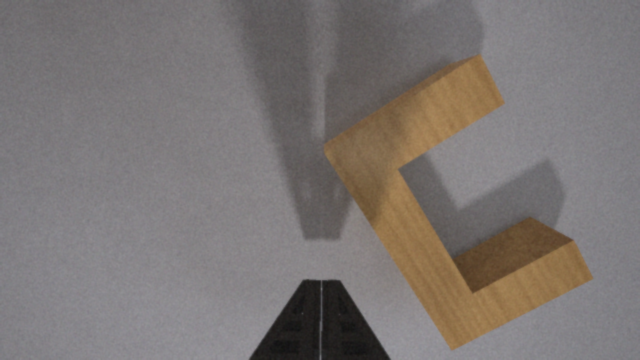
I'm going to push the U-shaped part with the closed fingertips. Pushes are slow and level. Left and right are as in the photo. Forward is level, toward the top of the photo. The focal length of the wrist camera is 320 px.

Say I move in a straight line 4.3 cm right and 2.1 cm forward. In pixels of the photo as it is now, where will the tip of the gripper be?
(442, 233)

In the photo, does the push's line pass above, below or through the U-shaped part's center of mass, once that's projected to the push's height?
Below it

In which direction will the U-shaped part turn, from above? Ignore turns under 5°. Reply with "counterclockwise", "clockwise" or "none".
counterclockwise
